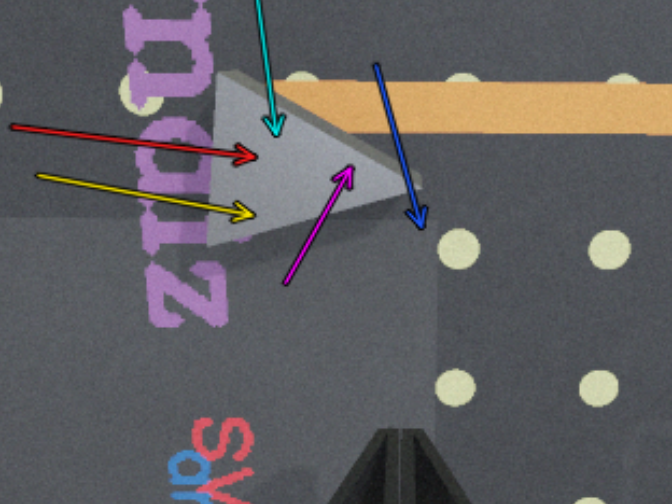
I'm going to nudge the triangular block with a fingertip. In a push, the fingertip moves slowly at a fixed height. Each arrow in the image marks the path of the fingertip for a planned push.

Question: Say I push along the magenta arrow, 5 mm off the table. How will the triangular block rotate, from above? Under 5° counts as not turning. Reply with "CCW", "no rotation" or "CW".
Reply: CCW
